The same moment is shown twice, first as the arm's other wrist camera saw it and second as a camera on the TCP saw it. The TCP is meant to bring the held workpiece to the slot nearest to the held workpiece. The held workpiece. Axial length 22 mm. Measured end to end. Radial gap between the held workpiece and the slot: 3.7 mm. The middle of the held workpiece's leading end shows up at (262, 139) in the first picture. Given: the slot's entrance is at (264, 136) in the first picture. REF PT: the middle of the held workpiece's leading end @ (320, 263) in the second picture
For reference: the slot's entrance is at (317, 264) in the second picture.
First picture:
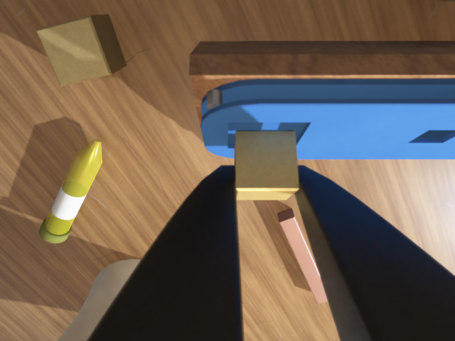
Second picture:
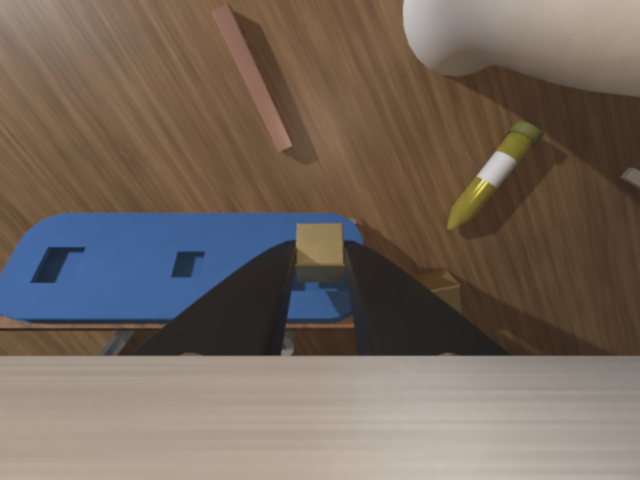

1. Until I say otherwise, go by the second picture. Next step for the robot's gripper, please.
It's lined up and straight, so guide it straight in.
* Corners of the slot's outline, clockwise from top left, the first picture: (227, 122), (311, 122), (294, 148), (227, 148)
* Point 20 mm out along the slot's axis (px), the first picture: (266, 188)
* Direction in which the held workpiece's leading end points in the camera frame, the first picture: [0.00, -0.96, 0.27]
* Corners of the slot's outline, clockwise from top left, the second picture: (291, 239), (344, 239), (347, 291), (288, 291)
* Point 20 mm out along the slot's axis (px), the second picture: (317, 245)
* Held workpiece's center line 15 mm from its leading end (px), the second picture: (320, 249)
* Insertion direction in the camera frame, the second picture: [0.00, 0.49, 0.87]
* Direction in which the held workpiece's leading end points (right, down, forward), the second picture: [0.00, 0.49, 0.87]
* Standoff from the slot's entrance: 1 mm
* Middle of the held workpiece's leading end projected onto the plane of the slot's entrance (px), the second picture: (320, 264)
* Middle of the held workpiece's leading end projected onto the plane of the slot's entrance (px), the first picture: (262, 136)

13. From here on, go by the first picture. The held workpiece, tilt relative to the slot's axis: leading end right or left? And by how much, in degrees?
0°

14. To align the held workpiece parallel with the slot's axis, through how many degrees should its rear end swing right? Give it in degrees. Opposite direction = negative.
0

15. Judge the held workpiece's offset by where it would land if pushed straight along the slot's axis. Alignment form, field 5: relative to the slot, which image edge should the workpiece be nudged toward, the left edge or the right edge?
Right edge
